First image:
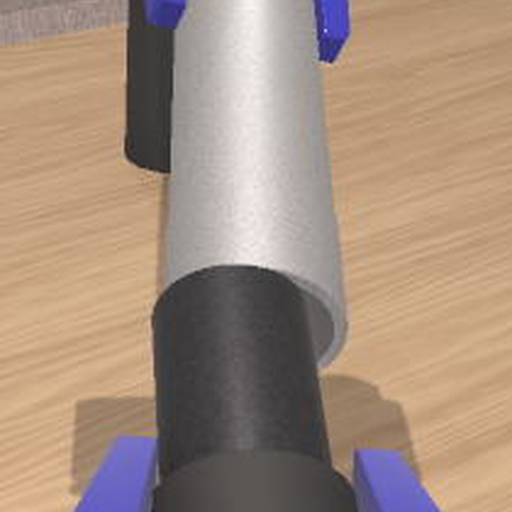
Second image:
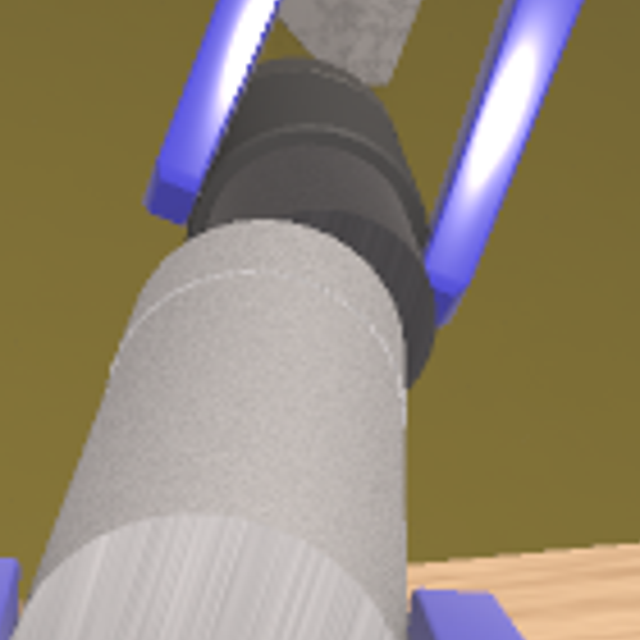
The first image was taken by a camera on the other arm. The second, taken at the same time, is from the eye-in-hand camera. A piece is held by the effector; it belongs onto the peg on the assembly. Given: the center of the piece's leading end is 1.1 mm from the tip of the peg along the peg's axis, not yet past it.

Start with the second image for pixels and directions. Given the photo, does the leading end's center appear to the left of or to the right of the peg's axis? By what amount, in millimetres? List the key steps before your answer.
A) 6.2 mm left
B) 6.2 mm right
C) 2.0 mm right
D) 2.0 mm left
Leading end at [264, 352], peg at [320, 320]
Gap along the axis ≈ 1.1 mm
Pushed straight on, it lands at [264, 349]
Its miss has a component of 60.1 px to the left
Scale that way ≈ 9.63 px/mm
Offset = 60.1 / 9.63 = 6.2 mm
Answer: A
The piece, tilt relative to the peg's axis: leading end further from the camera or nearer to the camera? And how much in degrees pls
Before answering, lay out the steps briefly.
If it were straight, the piece would be seen about 16° from end-on
It's seen about 16° from end-on
Its rear end leans 16 - 16 = 0°
Answer: 0°
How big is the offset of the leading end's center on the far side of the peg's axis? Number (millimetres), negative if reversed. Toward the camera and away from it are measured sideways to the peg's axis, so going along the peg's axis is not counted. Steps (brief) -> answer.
The second image: leading end at [264, 352], peg at [320, 320]
The first image: leading end at [255, 332], peg at [229, 317]
Let g be the gap along the axis, d the offset away from the second image's camera, and s the offset to the right in the second image
s ≈ -6.2 mm
In the second image it looks 2.4 mm out along the axis: 0.27 g + 0.96 d + 0.04 s = 2.4
In the first image it looks -2.8 mm out along the axis: 0.76 g - 0.54 d + 0.37 s = -2.8
Solving: g = 1.1 mm, d = 2.5 mm
Answer: +2.5
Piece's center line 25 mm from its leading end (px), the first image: [251, 222]
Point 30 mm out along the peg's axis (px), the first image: [215, 183]
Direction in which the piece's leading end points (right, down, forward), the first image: [-0.06, 0.71, -0.70]
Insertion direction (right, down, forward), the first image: [0.01, 0.72, -0.69]
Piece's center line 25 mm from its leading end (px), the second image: [252, 424]
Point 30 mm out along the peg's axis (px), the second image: [336, 406]
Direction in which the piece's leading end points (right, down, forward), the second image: [0.19, -0.24, 0.95]
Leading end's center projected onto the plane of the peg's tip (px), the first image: [255, 338]
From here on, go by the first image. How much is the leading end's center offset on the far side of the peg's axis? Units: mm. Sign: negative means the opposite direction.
+5.6
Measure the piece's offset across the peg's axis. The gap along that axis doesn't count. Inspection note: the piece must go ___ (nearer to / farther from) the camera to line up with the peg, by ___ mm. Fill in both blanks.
Nearer to, 5.6 mm
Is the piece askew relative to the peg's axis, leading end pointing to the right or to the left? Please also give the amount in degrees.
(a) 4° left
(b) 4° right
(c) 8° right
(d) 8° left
a
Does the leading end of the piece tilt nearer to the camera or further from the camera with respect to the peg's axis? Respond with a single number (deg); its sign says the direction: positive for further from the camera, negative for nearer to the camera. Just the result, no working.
-2
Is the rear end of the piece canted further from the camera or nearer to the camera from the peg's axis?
Further
